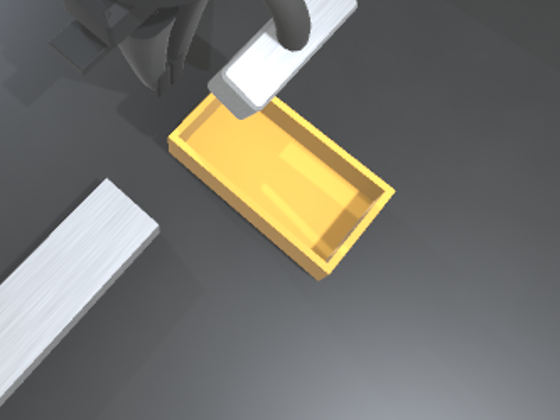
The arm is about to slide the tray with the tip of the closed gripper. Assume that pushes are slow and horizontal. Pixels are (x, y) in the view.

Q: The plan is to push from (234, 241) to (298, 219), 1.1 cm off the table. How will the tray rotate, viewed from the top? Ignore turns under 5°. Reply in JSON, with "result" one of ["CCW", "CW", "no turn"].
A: {"result": "CCW"}
